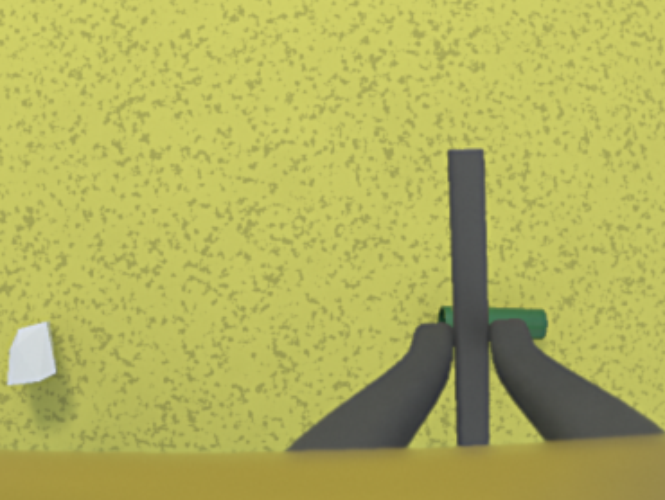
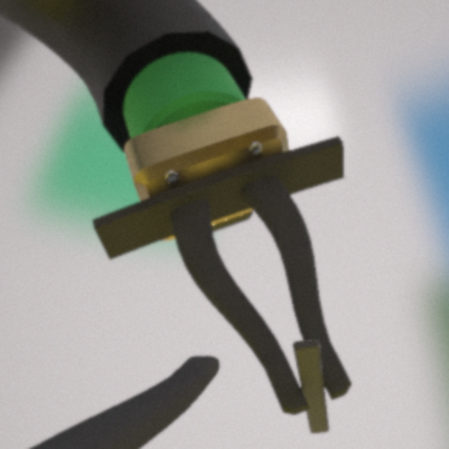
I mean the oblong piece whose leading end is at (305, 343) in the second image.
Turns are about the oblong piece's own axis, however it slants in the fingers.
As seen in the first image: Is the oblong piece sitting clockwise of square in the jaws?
No
